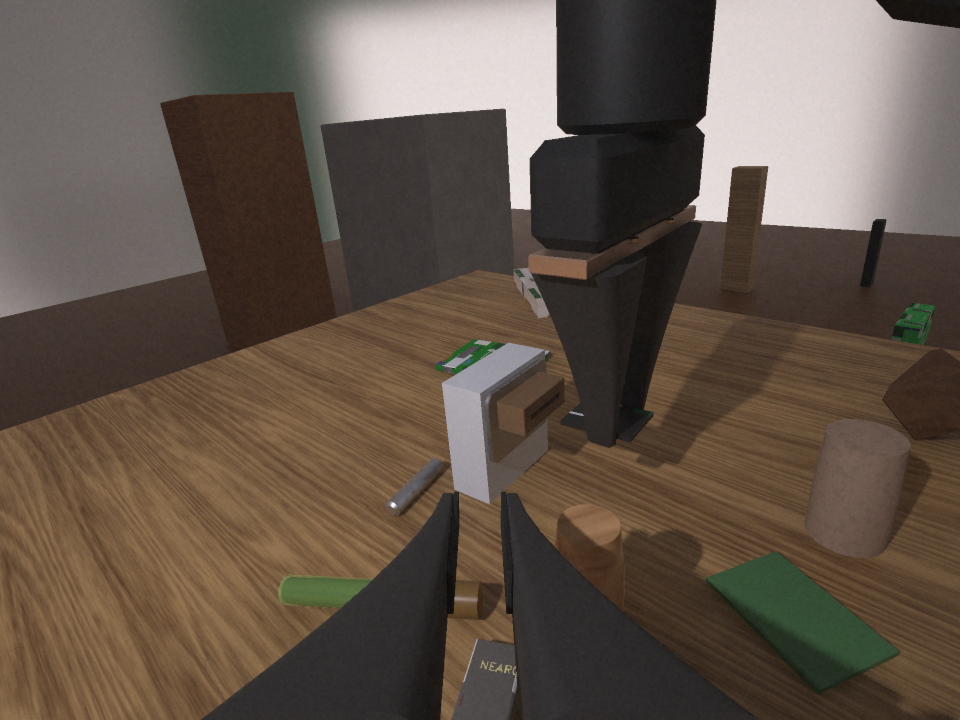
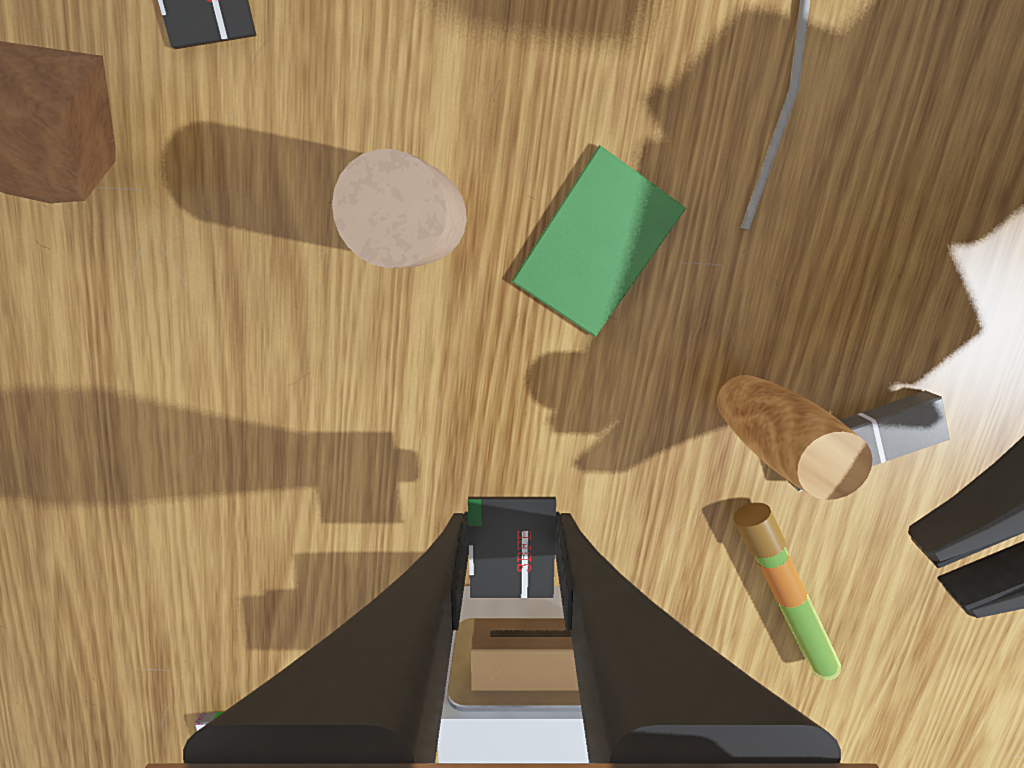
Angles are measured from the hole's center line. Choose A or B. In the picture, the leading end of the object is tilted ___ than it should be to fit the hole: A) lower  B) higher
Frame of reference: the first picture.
A

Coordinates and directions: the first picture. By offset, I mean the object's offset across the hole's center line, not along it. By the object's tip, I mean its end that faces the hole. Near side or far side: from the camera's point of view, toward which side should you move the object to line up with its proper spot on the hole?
Near side

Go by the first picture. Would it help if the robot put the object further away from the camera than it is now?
No

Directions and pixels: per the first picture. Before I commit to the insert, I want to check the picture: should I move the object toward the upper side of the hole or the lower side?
Move it toward the lower side in the picture.
